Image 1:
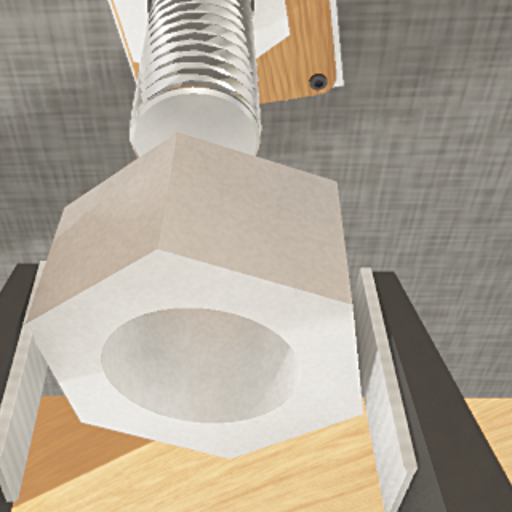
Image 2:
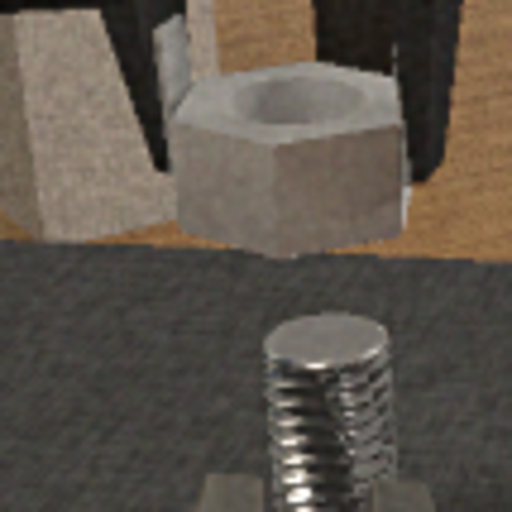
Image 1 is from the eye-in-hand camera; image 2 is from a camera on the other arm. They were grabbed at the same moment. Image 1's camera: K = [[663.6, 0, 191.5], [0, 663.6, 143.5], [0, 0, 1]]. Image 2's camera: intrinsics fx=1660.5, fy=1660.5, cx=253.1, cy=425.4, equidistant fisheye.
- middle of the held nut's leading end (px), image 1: (210, 248)
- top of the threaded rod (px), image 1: (195, 142)
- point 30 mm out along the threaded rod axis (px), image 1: (189, 279)
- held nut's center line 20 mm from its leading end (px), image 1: (200, 367)
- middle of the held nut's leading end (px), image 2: (298, 209)
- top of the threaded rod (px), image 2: (325, 337)
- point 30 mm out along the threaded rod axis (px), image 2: (313, 181)
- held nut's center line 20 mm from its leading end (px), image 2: (293, 102)
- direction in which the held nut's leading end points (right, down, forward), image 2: [0.05, 0.86, 0.50]
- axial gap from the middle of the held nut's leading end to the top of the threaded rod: 25 mm
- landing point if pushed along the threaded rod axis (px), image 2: (308, 338)
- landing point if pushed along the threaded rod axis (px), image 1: (211, 139)

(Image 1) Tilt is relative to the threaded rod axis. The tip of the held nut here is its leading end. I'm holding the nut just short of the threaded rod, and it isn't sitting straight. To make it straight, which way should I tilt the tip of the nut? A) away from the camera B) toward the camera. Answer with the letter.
B

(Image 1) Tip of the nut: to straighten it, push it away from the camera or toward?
Toward

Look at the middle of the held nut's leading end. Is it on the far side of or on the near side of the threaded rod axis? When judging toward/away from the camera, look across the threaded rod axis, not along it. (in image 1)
near side

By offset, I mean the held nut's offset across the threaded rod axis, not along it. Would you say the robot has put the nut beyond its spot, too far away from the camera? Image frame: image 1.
No

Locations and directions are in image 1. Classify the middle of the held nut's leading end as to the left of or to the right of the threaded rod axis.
right
